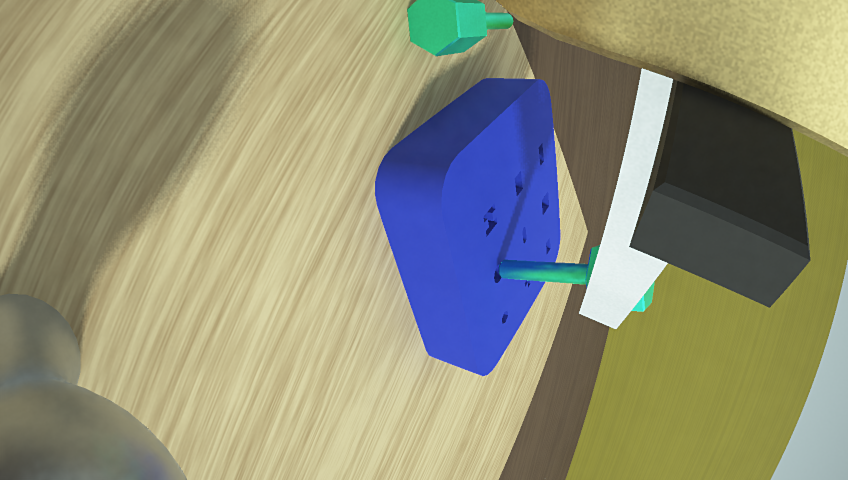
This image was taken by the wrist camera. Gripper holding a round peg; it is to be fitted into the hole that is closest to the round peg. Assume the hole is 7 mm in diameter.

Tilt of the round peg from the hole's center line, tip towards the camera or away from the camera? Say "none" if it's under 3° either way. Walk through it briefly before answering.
If it were straight, the round peg would be seen about 67° from end-on
It's seen about 60° from end-on
Its back end leans 67 - 60 = 7° towards the camera, so its tip points away from the camera
Final answer: away

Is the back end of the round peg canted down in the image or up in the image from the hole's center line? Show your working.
Tip at [501, 268]
30 mm back along its center line: [584, 274]
If it were straight, that would be at [585, 289]
The difference has a component of 14.1 px up in the image
At about 3.22 px/mm, that's 14.1 / 3.22 = 4.4 mm
Its back end leans asin(4.4 / 30) = 8° that way, so its tip points down in the image
Final answer: up

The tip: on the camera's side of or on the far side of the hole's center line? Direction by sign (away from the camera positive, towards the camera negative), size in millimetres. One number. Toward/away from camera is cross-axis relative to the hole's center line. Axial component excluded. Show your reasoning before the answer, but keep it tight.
Tip at [501, 268], hole at [498, 273]
Gap along the axis ≈ 1.5 mm
Pushed straight in, it lands at [497, 267]
Its miss has a component of 2.4 px towards the camera
Scale that way ≈ 1.14 px/mm
Offset = 2.4 / 1.14 = 2.1 mm
Final answer: -2.1
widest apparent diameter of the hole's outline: 20 px
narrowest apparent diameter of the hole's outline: 8 px
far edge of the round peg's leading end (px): [504, 269]
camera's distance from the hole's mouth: 15.5 cm
